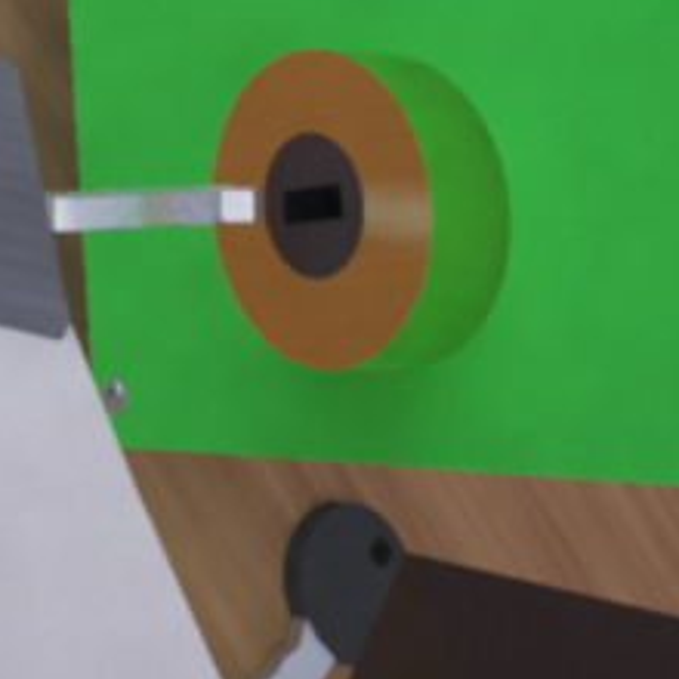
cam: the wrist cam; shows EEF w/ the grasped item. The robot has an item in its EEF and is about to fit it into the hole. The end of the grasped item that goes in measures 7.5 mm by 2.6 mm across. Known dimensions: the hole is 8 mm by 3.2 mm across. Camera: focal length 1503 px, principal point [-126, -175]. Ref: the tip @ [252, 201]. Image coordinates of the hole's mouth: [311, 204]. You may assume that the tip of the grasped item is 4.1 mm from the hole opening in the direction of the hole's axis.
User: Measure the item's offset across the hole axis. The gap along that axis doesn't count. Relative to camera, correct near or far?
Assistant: Near

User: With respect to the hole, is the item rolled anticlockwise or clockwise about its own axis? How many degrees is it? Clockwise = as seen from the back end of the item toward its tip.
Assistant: clockwise, 10°

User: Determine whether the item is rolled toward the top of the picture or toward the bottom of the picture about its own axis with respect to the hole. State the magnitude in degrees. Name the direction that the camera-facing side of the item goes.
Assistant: down, 10°

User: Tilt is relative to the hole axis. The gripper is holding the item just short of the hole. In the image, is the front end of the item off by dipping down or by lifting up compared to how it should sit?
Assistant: up

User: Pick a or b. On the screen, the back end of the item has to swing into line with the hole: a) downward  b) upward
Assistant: b

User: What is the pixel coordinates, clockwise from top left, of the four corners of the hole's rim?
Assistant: [281, 191], [340, 182], [344, 218], [284, 225]

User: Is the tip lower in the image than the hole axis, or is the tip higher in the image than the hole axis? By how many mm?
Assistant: higher, 0.1 mm

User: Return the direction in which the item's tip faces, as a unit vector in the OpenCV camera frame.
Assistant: [0.89, 0.07, 0.45]

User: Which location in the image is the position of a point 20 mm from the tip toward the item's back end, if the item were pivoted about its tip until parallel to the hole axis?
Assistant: [76, 194]

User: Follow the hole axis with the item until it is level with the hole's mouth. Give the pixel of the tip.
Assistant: [285, 202]
